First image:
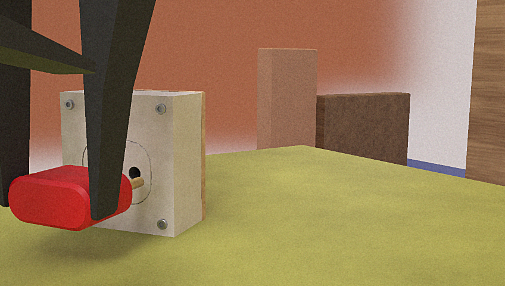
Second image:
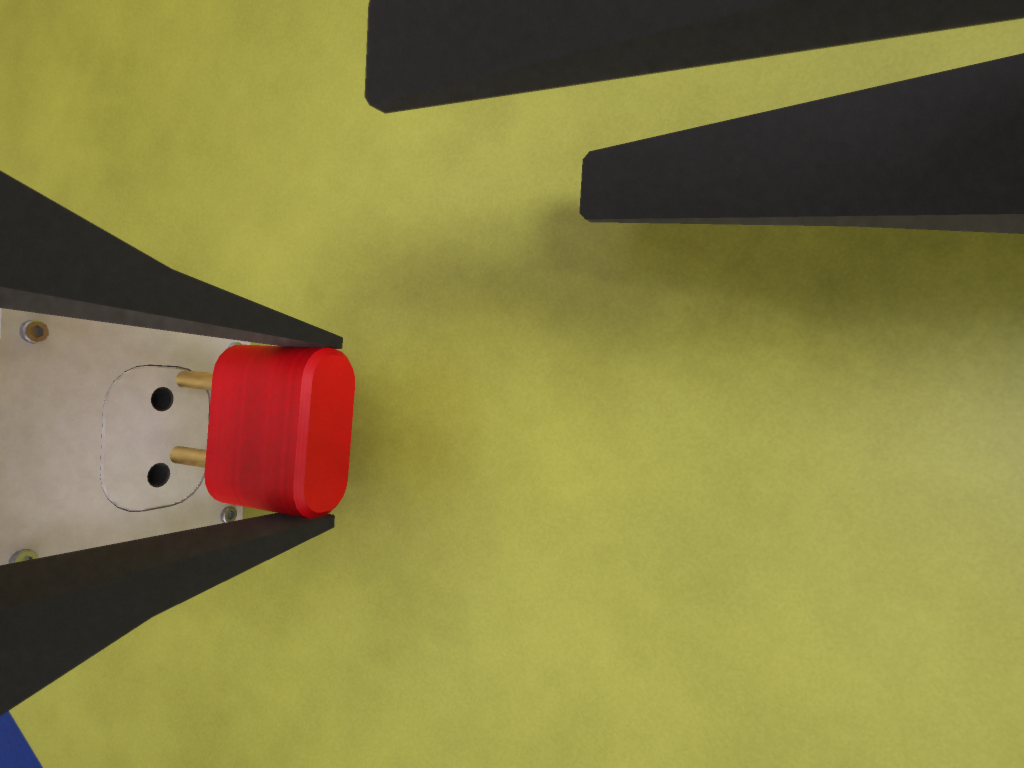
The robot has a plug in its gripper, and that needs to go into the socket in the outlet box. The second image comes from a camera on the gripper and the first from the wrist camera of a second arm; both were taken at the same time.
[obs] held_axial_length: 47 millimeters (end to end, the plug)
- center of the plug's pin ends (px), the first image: (121, 179)
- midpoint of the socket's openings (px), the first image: (116, 171)
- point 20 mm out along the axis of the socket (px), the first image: (88, 180)
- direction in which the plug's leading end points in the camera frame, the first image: [0.36, -0.13, 0.93]
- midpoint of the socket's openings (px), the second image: (160, 437)
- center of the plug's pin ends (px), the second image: (179, 416)
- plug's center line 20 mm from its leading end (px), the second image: (238, 423)
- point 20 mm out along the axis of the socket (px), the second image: (219, 442)
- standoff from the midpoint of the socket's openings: 3 mm
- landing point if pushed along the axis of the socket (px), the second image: (169, 416)
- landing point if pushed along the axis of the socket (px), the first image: (126, 177)

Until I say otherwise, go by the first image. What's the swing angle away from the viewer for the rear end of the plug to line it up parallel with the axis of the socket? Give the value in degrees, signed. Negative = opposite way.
-1

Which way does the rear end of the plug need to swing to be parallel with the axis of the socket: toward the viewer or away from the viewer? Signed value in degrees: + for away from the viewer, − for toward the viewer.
-1

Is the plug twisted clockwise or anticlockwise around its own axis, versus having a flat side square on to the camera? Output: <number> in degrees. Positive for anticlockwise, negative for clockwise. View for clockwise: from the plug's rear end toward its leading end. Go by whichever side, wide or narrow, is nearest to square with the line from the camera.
-22

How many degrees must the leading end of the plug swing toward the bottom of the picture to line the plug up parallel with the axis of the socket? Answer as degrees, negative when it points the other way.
-1

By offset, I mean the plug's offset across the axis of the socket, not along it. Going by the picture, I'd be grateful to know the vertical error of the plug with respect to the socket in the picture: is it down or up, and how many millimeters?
Down, 4 mm

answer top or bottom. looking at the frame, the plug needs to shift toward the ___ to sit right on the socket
top

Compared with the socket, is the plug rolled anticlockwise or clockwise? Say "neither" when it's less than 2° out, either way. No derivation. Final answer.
neither

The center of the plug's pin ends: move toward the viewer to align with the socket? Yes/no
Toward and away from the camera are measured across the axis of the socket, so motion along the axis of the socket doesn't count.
no

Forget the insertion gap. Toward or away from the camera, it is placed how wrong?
Too much toward the camera
